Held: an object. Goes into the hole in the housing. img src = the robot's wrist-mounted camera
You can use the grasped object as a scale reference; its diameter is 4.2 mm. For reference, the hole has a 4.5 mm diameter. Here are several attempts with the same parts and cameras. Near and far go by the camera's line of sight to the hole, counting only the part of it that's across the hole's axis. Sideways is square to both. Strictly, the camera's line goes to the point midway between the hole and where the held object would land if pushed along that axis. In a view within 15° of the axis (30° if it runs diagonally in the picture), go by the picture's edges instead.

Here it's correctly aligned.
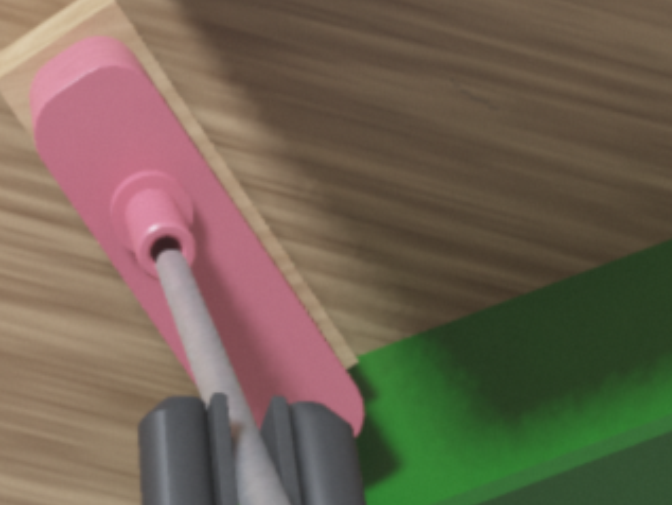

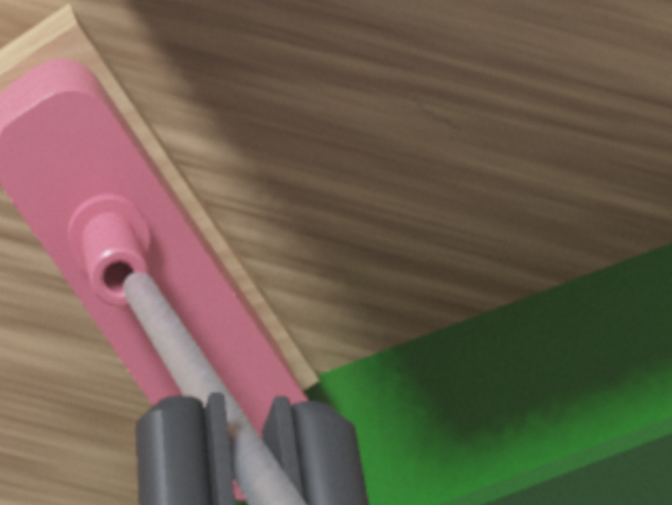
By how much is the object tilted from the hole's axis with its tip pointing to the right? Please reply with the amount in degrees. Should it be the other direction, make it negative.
-6
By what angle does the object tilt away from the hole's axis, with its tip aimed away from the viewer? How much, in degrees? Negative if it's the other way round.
2
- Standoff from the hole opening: 7 mm

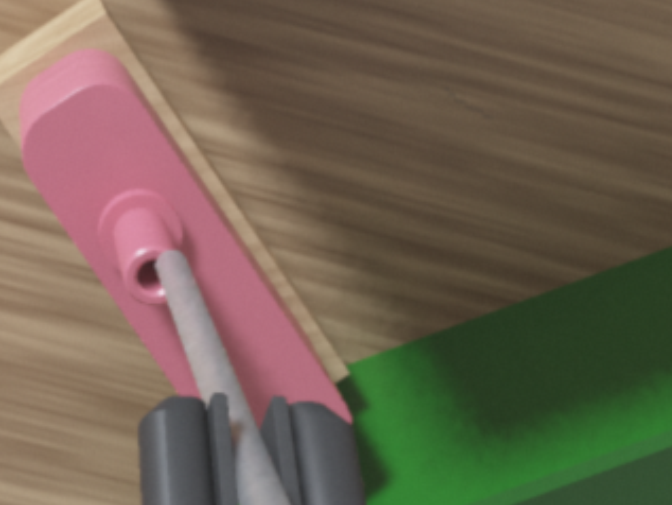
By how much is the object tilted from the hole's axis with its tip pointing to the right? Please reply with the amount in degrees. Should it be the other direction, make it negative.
-1
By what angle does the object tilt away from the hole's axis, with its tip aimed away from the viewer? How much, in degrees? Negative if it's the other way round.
1
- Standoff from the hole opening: 3 mm

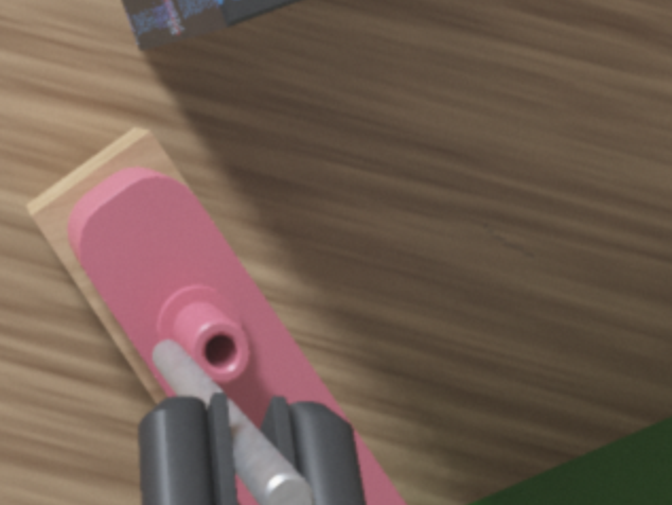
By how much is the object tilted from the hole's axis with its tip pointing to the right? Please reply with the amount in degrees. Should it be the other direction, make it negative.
0
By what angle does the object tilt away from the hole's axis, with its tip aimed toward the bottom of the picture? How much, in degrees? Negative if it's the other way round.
1
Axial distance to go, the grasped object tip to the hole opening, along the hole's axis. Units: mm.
Unclear when looking along the axis: roughly 0 to 8 mm. A side view would settle it.

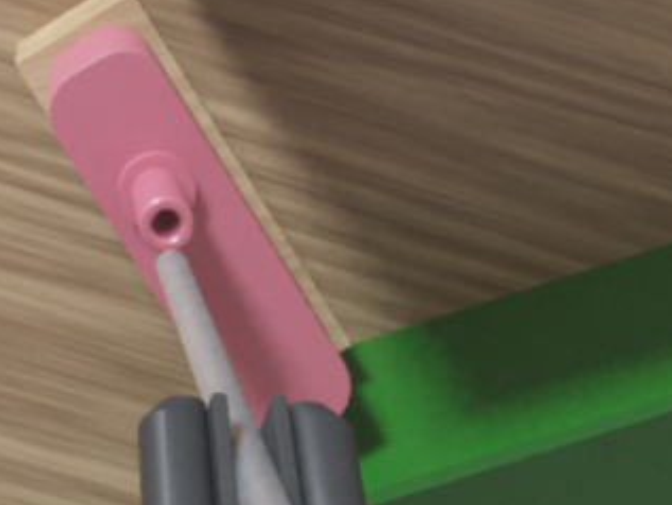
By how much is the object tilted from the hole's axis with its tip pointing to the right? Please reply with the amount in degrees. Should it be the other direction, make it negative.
-2
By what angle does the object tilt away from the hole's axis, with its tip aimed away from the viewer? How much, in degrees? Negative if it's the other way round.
-1
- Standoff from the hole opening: 18 mm

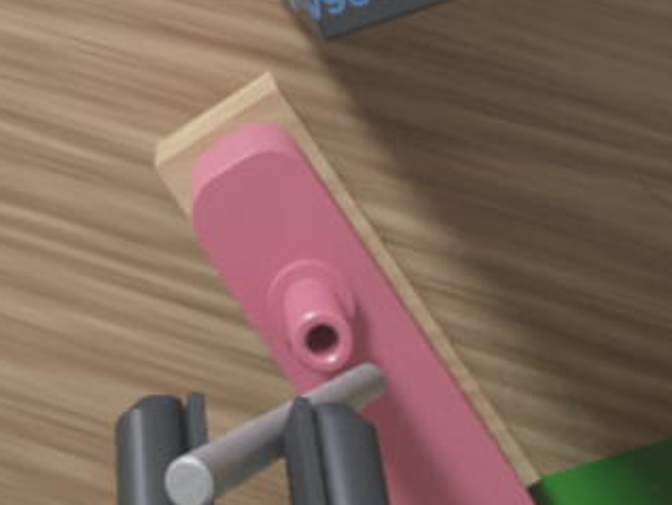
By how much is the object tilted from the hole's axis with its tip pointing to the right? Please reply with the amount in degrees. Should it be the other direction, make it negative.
15
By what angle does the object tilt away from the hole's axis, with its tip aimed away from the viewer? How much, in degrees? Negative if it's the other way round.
18
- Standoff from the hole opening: 7 mm

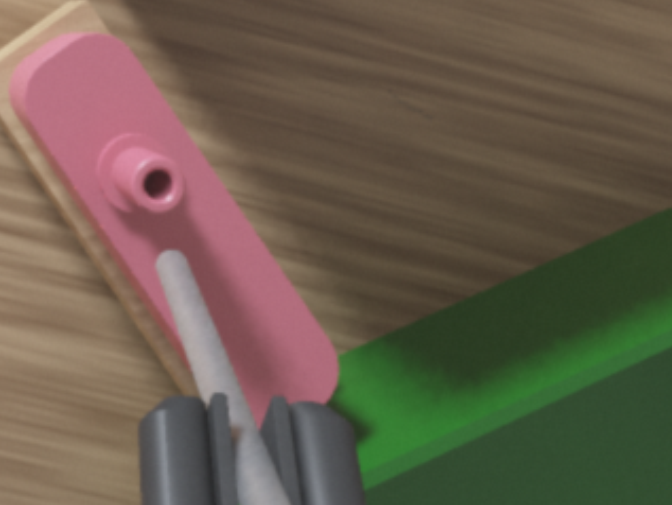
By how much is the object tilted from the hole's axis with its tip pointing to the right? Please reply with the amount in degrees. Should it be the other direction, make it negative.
5
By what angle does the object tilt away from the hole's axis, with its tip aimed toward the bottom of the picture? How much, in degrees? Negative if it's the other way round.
-10
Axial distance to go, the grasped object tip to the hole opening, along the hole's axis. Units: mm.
Unclear when looking along the axis: roughly 1 to 22 mm. A side view would settle it.
